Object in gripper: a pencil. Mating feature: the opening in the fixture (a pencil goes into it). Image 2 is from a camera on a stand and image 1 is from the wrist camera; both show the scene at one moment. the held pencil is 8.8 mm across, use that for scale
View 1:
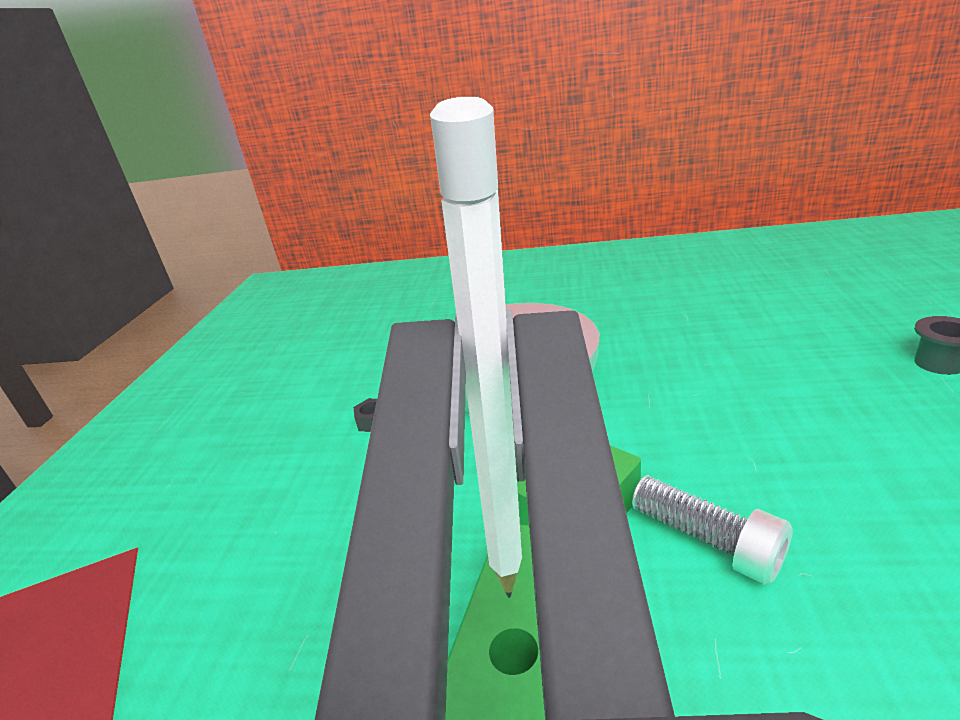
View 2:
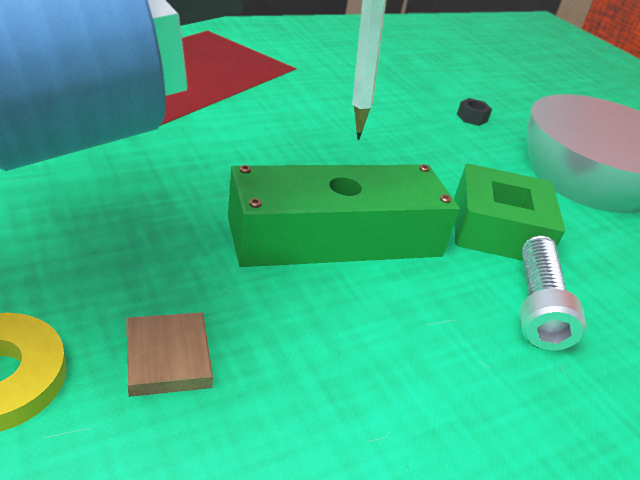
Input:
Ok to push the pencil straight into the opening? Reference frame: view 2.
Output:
No. Tilt the pencil's top 5° right and 8° to the far side, pivoting on its leading end. Then push it straight in.
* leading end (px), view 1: [509, 596]
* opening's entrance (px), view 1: [513, 650]
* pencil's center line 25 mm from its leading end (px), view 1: [504, 546]
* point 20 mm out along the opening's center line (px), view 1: [506, 608]
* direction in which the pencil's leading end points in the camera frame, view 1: [0.08, 0.77, 0.63]
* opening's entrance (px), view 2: [345, 186]
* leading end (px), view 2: [358, 139]
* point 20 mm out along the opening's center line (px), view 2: [353, 147]
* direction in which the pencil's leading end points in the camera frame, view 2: [-0.05, 0.69, 0.72]
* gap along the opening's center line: 25 mm
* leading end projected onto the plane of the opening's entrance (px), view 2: [348, 187]
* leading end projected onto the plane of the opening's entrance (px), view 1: [517, 648]
